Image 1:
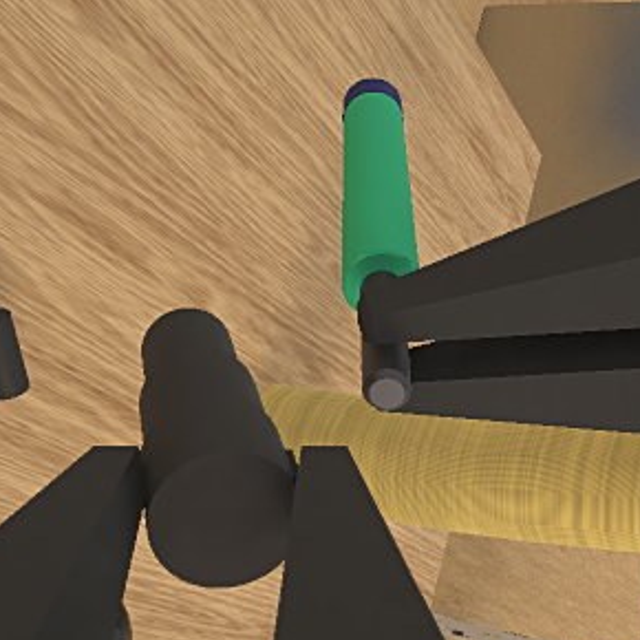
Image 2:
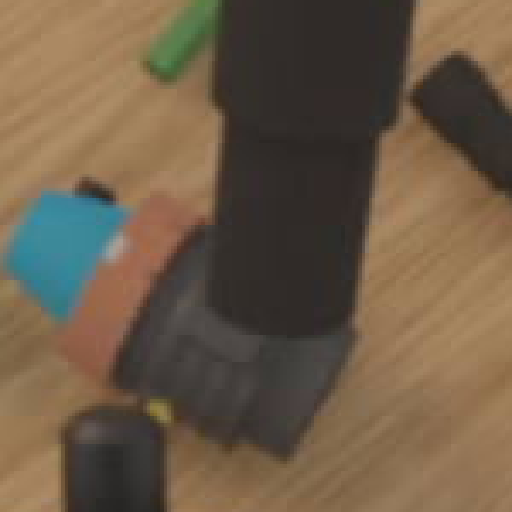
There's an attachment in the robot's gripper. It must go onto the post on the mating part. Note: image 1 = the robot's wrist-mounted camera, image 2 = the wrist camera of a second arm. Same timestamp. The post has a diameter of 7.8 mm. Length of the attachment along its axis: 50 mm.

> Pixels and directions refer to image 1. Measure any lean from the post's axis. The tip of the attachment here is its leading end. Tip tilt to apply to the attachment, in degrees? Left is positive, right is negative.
-11.4°

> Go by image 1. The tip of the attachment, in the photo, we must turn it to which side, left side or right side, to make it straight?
right

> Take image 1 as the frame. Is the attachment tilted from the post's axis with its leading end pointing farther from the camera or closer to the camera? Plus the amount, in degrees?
9.3 degrees farther

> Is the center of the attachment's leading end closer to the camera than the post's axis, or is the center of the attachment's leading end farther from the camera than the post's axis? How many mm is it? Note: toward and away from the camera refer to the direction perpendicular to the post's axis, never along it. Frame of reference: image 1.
6.4 mm closer

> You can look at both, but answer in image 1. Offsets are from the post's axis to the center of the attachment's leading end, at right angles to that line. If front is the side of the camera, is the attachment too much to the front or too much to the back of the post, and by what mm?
Too much to the front, 6.4 mm.
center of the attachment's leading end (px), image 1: (186, 349)
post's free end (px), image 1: (386, 393)
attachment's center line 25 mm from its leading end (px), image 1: (203, 422)
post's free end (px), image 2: (113, 413)
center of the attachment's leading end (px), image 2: (279, 305)
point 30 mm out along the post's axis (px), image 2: (103, 2)
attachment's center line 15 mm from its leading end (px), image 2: (299, 149)
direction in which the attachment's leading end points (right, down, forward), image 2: [-0.13, 0.90, 0.42]
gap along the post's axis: 1.8 mm
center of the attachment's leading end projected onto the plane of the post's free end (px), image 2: (279, 324)
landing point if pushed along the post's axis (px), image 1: (188, 343)

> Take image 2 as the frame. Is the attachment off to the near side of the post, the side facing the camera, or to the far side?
far
